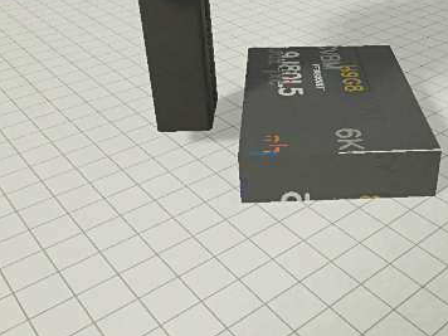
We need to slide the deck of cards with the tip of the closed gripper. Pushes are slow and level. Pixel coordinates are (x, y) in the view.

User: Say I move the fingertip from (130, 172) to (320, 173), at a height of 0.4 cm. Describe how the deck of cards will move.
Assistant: It slides, and turns counterclockwise by about 30° (seen from above).

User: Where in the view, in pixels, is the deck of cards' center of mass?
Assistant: (327, 110)

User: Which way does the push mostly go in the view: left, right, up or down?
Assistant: right
